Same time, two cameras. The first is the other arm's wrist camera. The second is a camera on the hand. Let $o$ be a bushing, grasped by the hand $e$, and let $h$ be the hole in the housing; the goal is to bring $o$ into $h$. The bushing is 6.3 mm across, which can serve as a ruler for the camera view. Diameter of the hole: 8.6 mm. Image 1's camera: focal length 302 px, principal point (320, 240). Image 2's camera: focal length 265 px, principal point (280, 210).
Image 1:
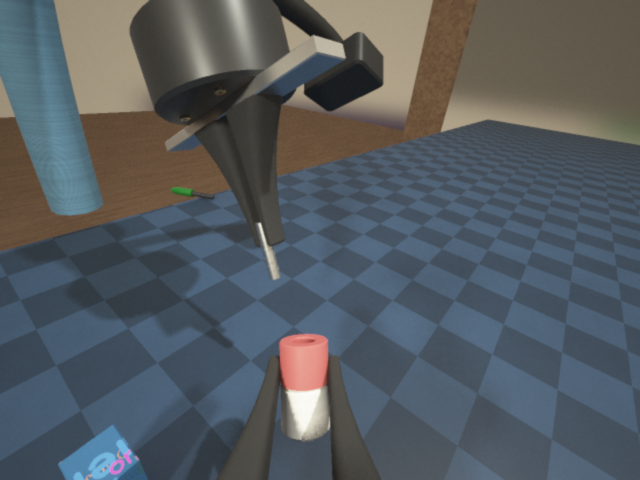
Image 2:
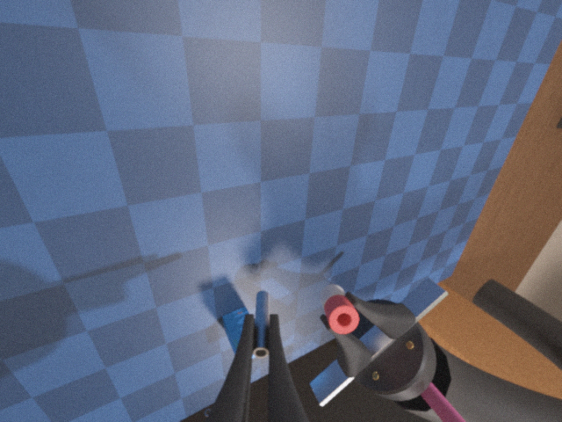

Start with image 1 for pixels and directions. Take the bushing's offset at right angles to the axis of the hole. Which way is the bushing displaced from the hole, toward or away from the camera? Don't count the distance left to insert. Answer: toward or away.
away
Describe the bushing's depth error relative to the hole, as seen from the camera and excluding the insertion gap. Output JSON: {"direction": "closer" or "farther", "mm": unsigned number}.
{"direction": "farther", "mm": 52}
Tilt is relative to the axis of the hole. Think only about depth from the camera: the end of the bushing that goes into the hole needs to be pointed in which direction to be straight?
Toward the camera
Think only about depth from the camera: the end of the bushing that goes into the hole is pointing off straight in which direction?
Away from the camera
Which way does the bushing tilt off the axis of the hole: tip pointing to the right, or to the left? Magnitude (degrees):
Right, 13°
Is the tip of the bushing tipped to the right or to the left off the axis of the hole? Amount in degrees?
Right, 13°
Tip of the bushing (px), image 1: (275, 277)
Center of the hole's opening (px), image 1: (303, 339)
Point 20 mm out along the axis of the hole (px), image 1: (302, 286)
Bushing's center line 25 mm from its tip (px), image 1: (263, 233)
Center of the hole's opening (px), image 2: (343, 320)
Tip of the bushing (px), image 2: (262, 295)
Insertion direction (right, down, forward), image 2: [-0.03, -0.14, 0.99]
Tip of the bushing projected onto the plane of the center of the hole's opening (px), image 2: (263, 279)
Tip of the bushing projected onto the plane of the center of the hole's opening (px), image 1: (276, 315)
